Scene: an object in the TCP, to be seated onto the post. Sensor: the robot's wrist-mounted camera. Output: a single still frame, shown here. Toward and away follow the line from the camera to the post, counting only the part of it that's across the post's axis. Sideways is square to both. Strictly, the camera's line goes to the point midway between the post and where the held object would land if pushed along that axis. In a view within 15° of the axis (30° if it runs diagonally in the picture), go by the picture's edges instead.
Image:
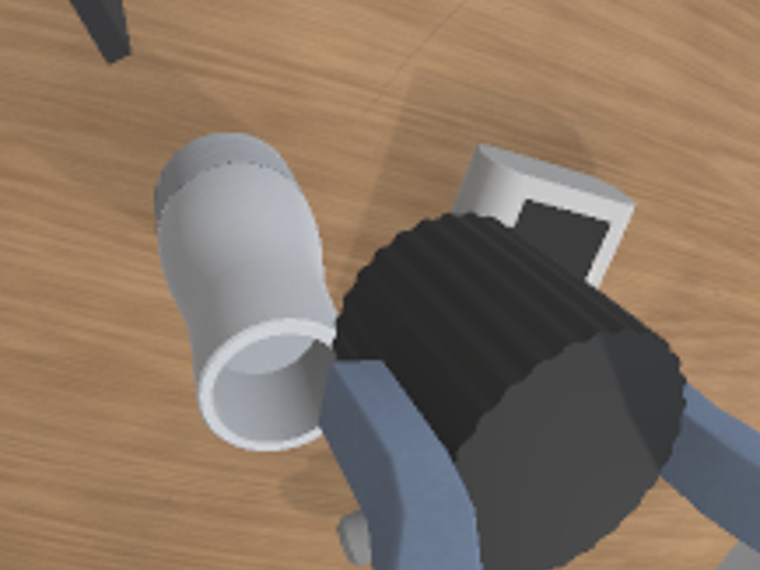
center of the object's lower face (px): (440, 324)
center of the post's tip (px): (279, 391)
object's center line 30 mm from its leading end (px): (563, 462)
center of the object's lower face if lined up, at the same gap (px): (292, 439)
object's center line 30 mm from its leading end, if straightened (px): (535, 485)
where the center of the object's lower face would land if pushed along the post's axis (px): (414, 282)
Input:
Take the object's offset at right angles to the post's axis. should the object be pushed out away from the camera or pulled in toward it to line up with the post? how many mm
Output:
pushed out away from the camera, 7.4 mm
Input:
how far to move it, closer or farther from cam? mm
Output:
farther, 7.4 mm
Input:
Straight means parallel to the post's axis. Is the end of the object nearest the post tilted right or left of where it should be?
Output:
left
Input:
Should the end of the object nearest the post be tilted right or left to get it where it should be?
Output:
right
